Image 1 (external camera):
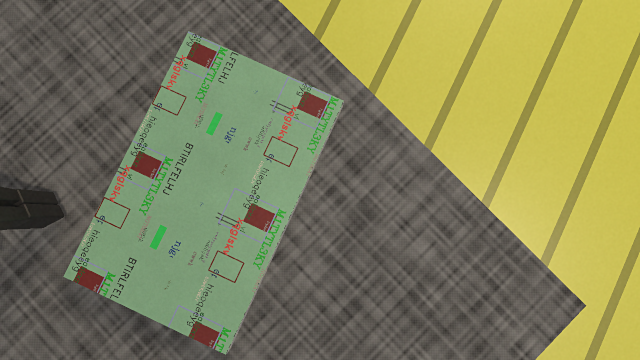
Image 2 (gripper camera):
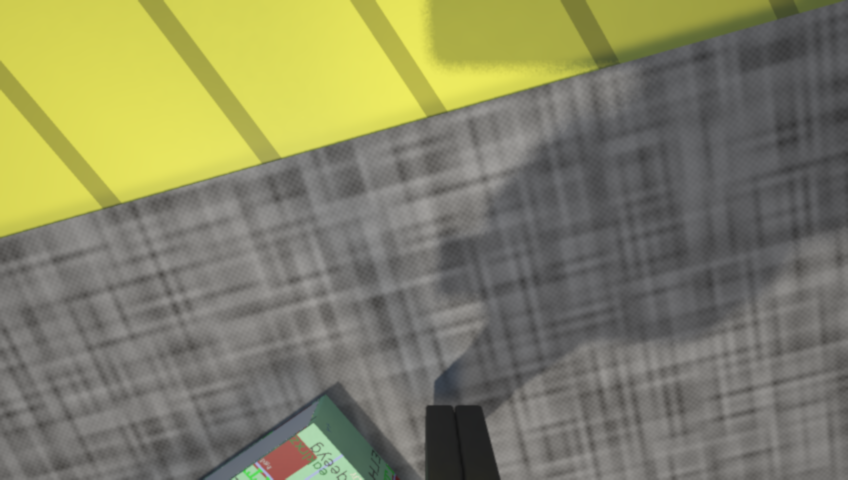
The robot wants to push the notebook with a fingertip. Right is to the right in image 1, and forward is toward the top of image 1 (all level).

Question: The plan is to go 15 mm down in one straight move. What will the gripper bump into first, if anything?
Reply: The table
